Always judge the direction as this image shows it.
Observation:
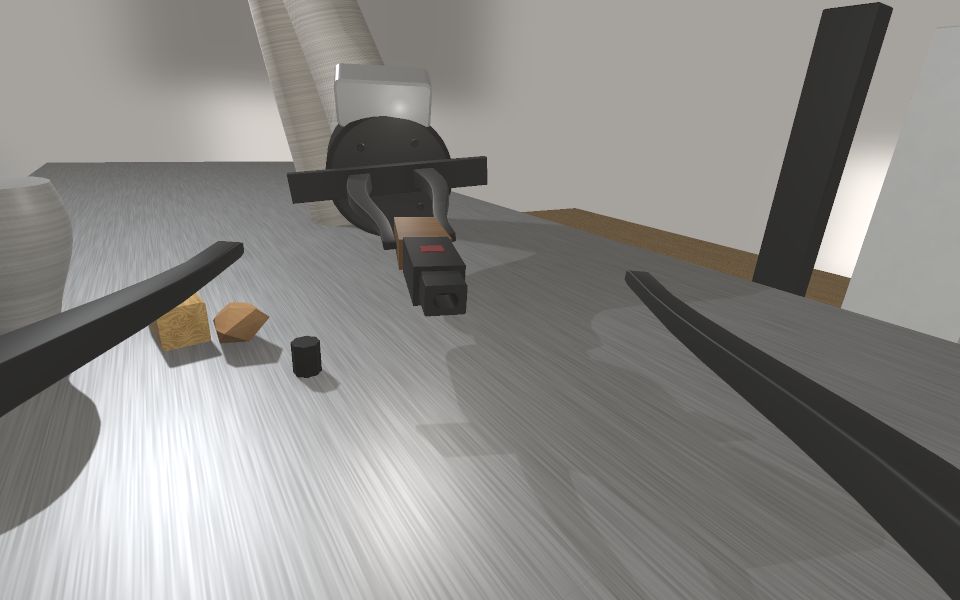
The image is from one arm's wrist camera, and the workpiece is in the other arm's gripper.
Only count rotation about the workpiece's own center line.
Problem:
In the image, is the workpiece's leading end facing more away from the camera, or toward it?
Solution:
toward
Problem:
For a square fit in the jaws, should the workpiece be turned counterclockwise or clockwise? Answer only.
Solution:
counterclockwise
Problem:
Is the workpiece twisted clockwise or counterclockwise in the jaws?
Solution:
clockwise
